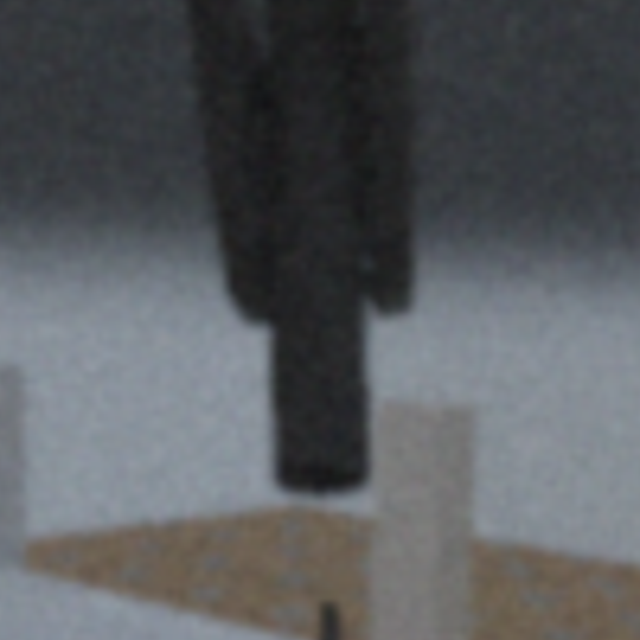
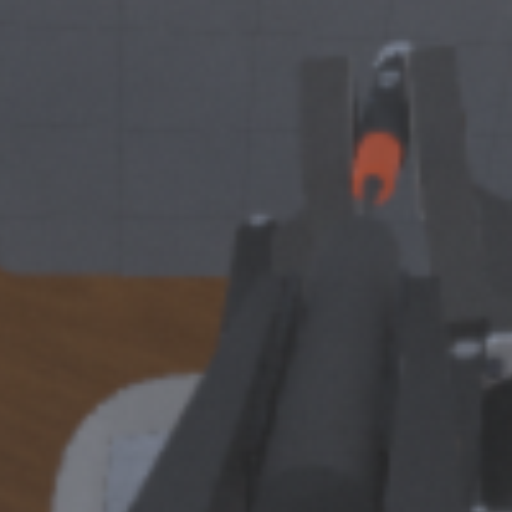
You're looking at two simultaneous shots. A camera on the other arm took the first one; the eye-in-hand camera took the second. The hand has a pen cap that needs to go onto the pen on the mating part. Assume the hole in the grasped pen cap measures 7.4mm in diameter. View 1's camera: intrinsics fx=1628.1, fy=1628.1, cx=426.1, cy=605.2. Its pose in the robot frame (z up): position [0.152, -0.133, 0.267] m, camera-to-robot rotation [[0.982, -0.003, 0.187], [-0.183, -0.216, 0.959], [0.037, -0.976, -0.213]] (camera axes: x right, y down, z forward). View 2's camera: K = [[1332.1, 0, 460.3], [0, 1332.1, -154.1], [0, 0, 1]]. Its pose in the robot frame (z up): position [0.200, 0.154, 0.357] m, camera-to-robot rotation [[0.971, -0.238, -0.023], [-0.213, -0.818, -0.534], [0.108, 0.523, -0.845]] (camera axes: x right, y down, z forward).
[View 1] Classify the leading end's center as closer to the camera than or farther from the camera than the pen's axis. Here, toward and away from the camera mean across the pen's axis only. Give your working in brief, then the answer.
View 1: leading end at (321, 481), pen at (329, 604)
View 2: leading end at (359, 254), pen at (367, 208)
Let g be the gap along the axis, d the offset away from view 1's camera, and s the offset to the right in view 1
s ≈ -0.2 mm
In view 1 it looks 12.4 mm out along the axis: 0.96 g - 0.27 d = 12.4
In view 2 it looks 5.5 mm out along the axis: 0.34 g - 0.89 d - 0.3 s = 5.5
Solving: g = 12.5 mm, d = -1.3 mm
Answer: Closer
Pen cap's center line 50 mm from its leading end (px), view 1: (313, 49)
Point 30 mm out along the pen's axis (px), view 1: (318, 328)
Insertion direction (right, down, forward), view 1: [0.05, 0.96, -0.27]
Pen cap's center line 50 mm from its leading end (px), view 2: (321, 476)
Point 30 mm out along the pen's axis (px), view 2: (346, 302)
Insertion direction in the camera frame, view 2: [0.01, -0.07, 1.00]
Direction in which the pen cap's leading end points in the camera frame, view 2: [-0.01, -0.07, 1.00]
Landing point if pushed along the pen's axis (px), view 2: (366, 218)
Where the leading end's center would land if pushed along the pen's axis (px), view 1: (326, 600)
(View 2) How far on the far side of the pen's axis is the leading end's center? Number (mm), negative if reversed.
1.4
